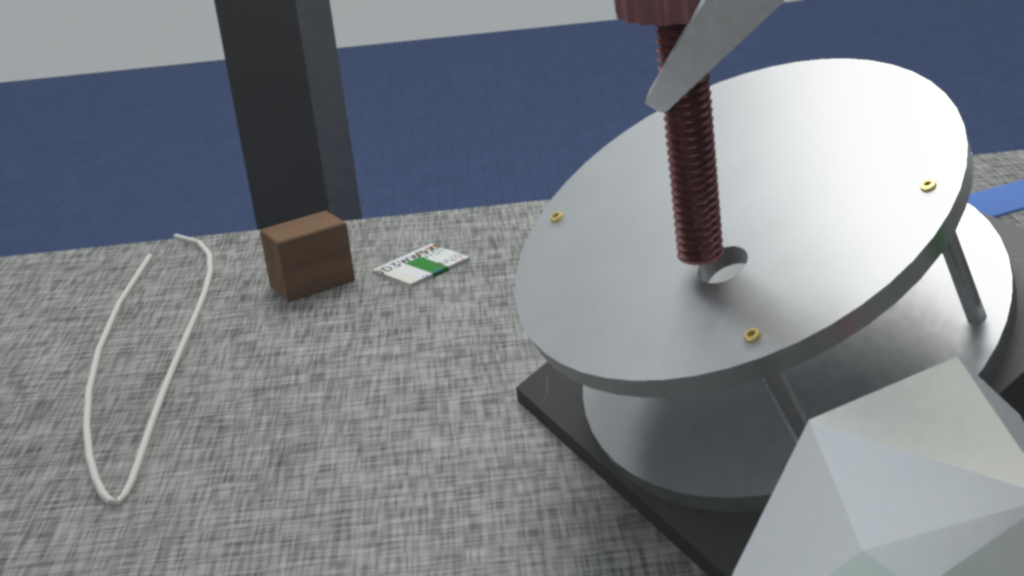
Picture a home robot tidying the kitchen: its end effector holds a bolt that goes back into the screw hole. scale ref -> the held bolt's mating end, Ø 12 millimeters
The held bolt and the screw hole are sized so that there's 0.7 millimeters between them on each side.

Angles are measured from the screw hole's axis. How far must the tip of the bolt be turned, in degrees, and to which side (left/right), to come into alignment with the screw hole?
20 degrees, right
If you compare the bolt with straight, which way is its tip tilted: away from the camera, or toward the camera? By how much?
Toward the camera, 7 degrees
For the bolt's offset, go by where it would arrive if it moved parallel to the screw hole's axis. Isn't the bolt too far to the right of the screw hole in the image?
No
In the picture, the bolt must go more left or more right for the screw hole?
More right
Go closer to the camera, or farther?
Closer.
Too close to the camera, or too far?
Too far.
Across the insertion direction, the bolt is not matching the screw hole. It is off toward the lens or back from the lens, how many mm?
Back from the lens, 2.2 mm.
